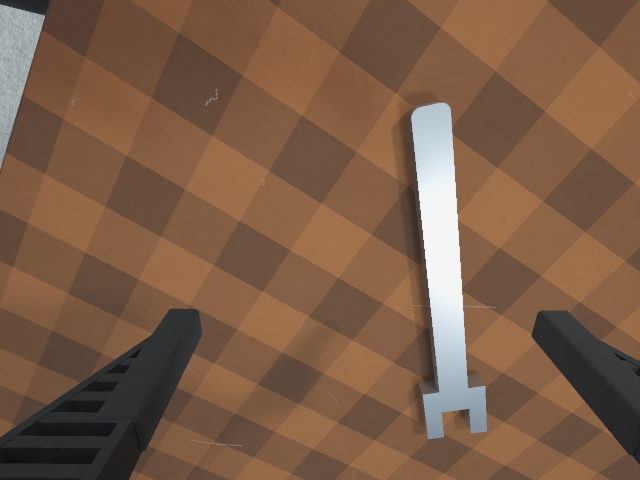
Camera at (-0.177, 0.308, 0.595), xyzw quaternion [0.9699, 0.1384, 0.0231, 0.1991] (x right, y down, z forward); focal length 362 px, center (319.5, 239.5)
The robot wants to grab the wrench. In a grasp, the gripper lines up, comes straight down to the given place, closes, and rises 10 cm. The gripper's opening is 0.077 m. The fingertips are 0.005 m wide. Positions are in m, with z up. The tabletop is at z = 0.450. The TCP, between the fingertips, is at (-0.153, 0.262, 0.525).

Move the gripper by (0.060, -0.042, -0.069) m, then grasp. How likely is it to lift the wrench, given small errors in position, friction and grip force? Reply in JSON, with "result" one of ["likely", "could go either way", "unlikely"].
{"result": "could go either way"}

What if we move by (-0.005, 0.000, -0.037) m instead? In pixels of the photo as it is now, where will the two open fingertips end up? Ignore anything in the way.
(221, 249) and (457, 250)

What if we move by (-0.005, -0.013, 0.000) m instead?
(174, 360) and (489, 362)

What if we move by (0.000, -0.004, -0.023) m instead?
(223, 286) and (486, 287)

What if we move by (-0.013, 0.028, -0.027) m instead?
(202, 167) and (488, 167)
